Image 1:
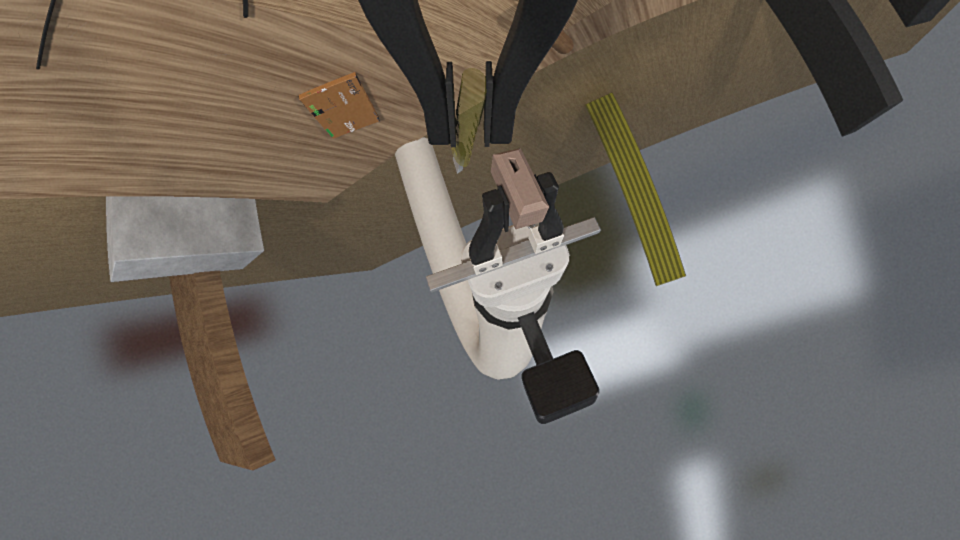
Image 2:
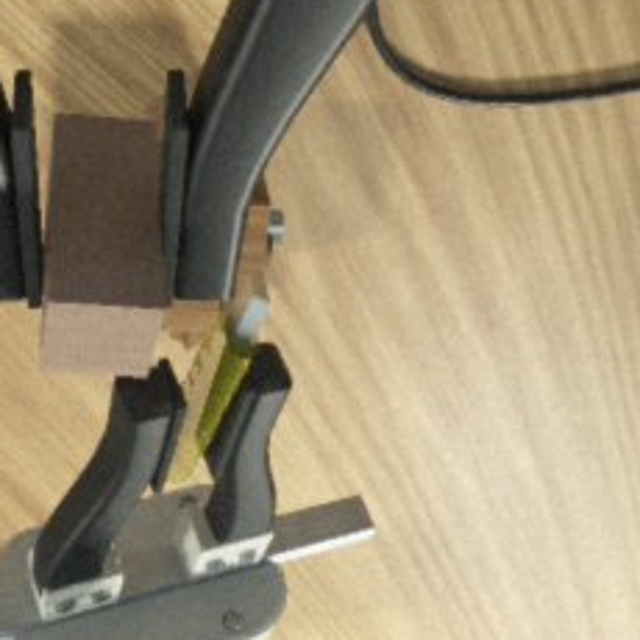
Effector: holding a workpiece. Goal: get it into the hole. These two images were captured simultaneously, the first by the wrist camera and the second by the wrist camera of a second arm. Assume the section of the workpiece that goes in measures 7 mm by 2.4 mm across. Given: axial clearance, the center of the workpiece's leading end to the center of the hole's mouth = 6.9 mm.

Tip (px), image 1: [457, 166]
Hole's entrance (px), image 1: [514, 164]
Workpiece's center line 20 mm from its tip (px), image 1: [464, 135]
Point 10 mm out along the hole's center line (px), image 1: [517, 150]
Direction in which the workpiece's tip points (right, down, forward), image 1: [-0.16, 0.30, 0.94]
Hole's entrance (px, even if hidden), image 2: [93, 248]
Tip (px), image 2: [259, 285]
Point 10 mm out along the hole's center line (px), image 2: [86, 293]
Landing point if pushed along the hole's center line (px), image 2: [271, 254]
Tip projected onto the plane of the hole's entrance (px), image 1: [457, 175]
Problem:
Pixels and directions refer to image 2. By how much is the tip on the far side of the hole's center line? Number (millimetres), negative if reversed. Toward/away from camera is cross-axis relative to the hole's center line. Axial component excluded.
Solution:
7.6
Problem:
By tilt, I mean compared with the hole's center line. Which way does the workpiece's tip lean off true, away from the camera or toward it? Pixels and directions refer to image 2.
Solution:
Away
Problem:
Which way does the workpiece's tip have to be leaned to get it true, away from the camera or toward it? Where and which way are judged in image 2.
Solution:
Toward
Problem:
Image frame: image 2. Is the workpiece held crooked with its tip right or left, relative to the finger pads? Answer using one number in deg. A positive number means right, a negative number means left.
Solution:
8
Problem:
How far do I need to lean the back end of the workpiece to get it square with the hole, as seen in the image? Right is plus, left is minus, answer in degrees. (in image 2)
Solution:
5°
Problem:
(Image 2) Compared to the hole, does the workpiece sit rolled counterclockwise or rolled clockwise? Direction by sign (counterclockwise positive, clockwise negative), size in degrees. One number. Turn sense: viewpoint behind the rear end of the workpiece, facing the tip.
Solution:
-3
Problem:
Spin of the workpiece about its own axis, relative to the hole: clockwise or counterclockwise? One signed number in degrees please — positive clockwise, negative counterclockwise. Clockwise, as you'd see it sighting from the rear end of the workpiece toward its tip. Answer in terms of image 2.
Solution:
3
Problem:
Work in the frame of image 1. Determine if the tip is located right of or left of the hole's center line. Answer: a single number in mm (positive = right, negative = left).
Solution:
-22.7
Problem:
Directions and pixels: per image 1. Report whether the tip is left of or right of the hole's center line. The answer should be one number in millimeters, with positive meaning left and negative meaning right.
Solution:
22.7
